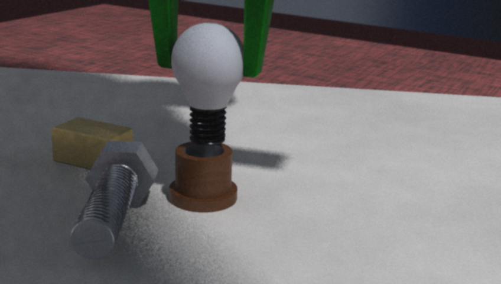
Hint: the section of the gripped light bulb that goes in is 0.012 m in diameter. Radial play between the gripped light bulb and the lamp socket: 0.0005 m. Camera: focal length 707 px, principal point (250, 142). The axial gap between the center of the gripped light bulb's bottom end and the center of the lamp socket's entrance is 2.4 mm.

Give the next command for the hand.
Shift the gripped light bulb 1.1 mm left and 3.1 mm closer to the camera. Then slide it straight in.
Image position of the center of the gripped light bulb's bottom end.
(207, 140)
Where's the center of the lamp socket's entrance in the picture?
(204, 150)
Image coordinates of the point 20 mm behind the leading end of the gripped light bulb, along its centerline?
(208, 80)
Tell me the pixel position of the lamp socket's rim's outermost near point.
(203, 157)
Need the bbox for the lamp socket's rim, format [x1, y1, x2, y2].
[183, 143, 224, 157]
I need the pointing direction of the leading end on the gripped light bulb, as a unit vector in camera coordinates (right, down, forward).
[-0.04, 0.94, 0.33]
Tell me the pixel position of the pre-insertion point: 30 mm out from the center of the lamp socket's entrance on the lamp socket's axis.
(205, 59)
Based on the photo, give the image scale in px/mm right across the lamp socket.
3.1
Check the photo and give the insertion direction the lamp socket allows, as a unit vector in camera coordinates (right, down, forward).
[-0.04, 0.94, 0.34]
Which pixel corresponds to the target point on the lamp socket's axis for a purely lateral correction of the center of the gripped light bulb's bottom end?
(204, 143)
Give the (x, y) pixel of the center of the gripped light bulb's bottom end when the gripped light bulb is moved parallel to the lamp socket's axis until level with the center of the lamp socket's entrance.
(207, 147)
